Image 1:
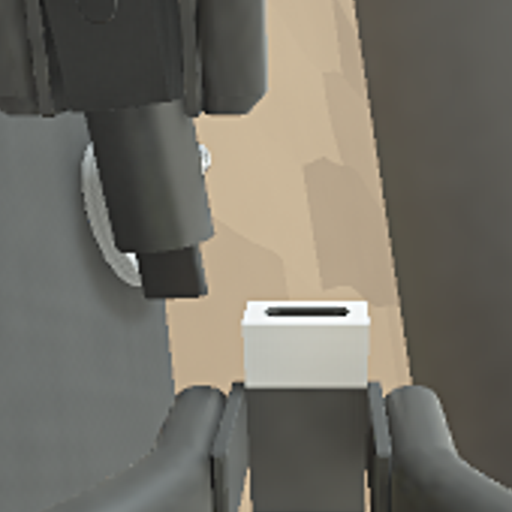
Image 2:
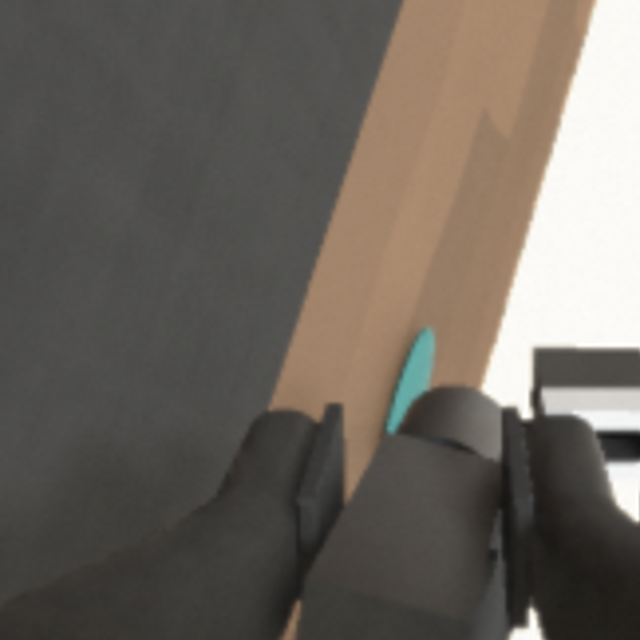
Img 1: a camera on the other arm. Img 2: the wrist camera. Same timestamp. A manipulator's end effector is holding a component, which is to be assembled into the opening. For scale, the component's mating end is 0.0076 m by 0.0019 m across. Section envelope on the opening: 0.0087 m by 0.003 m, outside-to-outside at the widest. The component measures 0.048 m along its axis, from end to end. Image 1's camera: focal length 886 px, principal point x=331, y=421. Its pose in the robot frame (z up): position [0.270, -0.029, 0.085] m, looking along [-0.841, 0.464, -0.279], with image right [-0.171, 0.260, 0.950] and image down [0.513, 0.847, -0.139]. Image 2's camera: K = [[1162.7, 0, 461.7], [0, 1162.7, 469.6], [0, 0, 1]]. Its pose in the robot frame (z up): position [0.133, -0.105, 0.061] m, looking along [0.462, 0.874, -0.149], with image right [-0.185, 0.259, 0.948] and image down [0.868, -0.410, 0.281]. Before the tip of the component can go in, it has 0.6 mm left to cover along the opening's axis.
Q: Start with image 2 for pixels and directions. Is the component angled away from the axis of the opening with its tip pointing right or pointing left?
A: Right
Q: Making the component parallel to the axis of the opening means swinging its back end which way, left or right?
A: Right
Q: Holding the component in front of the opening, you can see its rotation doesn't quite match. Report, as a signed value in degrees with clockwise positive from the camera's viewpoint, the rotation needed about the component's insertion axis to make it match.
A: -12 degrees
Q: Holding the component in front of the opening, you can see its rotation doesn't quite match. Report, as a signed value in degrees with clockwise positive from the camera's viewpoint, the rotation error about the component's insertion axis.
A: +12 degrees
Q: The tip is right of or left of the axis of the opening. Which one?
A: Left
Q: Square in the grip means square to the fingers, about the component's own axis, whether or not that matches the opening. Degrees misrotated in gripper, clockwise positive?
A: +13°
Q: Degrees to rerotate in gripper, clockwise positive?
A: -13°
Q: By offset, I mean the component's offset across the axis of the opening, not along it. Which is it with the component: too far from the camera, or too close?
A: Too close to the camera, 7 mm.
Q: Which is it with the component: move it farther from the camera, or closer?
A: Move it farther from the camera, 7 mm.
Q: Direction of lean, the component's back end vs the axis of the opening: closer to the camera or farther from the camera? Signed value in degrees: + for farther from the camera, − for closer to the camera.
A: -2
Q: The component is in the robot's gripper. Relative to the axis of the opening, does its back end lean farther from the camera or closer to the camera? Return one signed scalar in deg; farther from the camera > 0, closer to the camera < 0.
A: -2
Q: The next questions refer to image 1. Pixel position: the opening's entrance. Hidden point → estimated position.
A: x=306, y=311
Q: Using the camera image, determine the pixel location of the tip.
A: x=176, y=296
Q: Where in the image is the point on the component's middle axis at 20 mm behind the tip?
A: x=138, y=110
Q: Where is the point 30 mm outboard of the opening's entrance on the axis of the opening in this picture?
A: x=302, y=7
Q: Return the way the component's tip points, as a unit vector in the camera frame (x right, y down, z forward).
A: [0.13, 0.90, 0.42]
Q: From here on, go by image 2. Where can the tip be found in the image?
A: x=466, y=412
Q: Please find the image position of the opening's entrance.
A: x=607, y=446
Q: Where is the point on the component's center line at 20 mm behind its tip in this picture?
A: x=438, y=486
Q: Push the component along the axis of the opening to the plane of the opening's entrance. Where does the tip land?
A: x=466, y=410
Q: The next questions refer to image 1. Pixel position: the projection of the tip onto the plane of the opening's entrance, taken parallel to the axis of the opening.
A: x=177, y=301
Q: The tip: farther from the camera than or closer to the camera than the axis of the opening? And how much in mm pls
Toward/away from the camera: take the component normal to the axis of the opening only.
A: 5 mm farther
